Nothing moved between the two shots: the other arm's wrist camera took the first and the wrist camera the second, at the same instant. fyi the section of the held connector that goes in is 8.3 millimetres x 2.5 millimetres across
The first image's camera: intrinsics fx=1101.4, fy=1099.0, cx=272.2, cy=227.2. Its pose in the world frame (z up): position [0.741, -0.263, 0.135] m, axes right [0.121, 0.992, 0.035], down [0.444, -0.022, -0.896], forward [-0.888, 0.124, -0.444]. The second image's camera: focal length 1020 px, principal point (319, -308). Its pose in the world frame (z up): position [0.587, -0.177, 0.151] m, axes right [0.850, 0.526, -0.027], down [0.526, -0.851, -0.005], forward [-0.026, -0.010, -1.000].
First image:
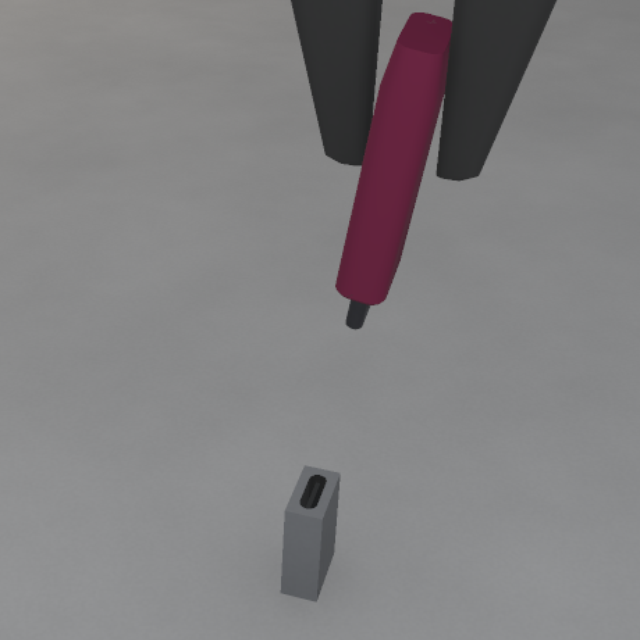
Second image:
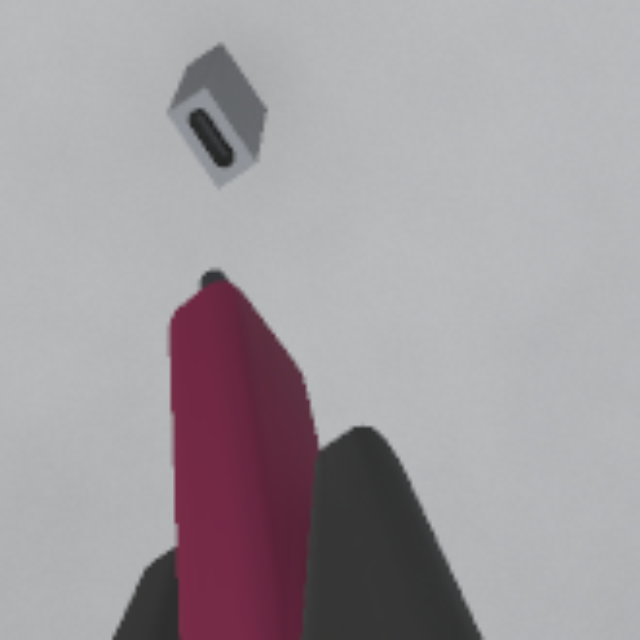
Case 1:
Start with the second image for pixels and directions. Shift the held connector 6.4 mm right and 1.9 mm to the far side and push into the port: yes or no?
No. That move goes the wrong way. Swing the held connector's back end 11 deg left, pivoting on its tip. Shift the held connector 6.4 mm left and 1.9 mm to the far side. Then guide it straight in.
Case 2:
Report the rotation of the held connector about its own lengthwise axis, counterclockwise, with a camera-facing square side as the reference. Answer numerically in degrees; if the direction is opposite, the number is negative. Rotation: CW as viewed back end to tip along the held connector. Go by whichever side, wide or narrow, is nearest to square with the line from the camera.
27
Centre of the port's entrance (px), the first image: (313, 491)
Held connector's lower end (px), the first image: (358, 312)
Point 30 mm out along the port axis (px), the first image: (323, 334)
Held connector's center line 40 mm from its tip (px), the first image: (418, 66)
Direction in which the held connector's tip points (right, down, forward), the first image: [-0.14, 0.80, 0.58]
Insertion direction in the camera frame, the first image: [-0.04, 0.90, 0.44]
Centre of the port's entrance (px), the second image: (211, 138)
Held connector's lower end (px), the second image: (230, 303)
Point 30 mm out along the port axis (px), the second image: (172, 265)
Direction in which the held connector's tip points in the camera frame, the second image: [-0.17, -0.02, 0.99]
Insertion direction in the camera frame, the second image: [0.03, 0.00, 1.00]
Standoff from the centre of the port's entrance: 37.0 mm
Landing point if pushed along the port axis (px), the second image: (262, 136)
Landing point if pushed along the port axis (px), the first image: (342, 513)
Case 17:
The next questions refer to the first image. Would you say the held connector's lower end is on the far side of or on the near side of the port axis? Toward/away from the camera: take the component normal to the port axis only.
Near side
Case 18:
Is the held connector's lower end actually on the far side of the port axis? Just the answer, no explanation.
No
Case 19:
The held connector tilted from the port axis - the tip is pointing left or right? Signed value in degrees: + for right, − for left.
-7
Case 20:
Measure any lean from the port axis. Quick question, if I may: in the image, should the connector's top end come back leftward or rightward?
It should come back 7° leftward.
